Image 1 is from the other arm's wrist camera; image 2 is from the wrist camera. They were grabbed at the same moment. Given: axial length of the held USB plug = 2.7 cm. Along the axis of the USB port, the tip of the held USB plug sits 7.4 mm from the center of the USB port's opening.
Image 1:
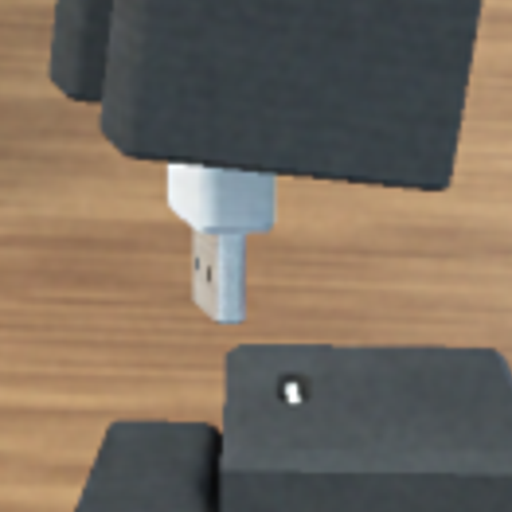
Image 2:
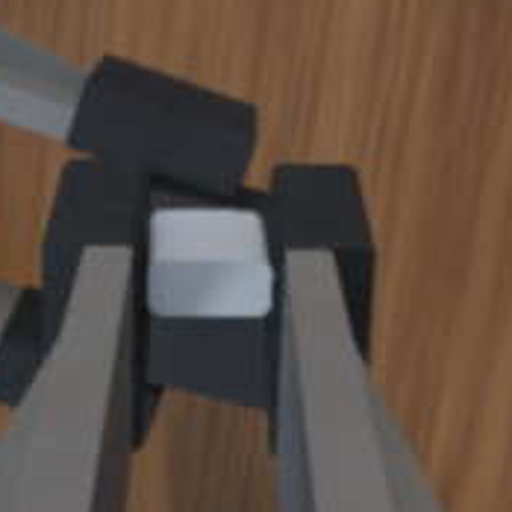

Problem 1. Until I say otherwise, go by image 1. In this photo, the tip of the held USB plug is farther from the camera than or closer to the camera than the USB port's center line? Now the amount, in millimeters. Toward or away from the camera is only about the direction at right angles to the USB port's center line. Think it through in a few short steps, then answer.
Image 1: leading end at [219, 312], USB port at [293, 386]
Image 2: leading end at [204, 218], USB port at [240, 259]
Let g be the gap along the axis, d the offset away from image 1's camera, and s the offset to the right in image 1
s ≈ -5.7 mm
In image 1 it looks 5.4 mm out along the axis: 0.96 g + 0.27 d = 5.4
In image 2 it looks -3.3 mm across the axis (right is positive): 0.91 d - 0.42 s = -3.3
Solving: g = 7.4 mm, d = -6.3 mm
=> closer, 6.3 mm
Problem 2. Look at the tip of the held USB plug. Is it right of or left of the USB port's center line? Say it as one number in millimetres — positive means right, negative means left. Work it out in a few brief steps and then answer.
Leading end at [219, 312], USB port at [293, 386]
Gap along the axis ≈ 7.4 mm
Pushed straight in, it lands at [219, 407]
Its miss has a component of 74.0 px left
Scale that way ≈ 13.01 px/mm
Offset = 74.0 / 13.01 = 5.7 mm
=> -5.7
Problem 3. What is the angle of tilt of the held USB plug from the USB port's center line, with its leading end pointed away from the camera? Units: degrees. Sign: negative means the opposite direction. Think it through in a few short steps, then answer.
Leading end at [219, 312]
10 mm back along its center line: [220, 177]
If it were straight, that would be at [220, 177]
The difference has a component of 0.0 px closer to the camera
At about 2.41 px/mm, that's 0.0 / 2.41 = 0.0 mm
Its back end leans asin(0.0 / 10) = 0° that way
=> 0
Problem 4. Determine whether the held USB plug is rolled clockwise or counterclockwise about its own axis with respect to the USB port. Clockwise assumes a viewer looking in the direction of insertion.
counterclockwise
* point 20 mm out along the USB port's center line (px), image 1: [298, 129]
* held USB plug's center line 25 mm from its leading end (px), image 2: [209, 283]
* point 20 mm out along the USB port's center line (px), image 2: [248, 312]
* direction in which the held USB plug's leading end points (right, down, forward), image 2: [-0.03, -0.27, 0.96]
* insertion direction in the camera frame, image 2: [-0.03, -0.27, 0.96]
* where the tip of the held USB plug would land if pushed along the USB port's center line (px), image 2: [202, 202]
